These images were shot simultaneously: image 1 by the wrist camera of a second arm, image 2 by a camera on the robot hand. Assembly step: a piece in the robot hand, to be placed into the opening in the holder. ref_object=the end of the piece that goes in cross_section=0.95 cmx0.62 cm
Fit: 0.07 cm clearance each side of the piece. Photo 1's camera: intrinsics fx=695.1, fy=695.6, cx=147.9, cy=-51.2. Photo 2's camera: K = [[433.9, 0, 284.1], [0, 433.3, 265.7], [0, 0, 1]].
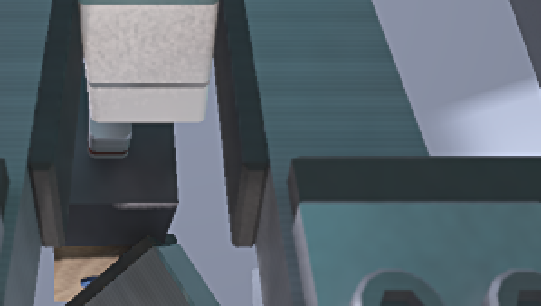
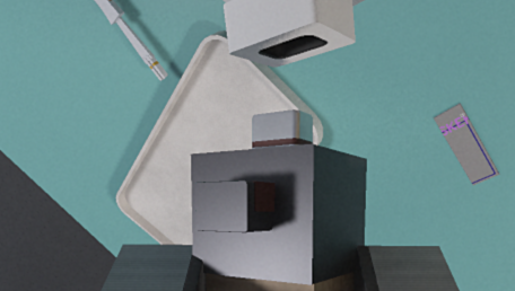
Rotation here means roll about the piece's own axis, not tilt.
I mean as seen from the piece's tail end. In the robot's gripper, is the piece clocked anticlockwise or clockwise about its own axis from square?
Anticlockwise
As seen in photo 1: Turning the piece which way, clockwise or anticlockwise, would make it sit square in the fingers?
Anticlockwise
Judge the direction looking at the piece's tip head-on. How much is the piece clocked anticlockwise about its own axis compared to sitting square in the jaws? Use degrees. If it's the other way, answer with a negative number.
-32
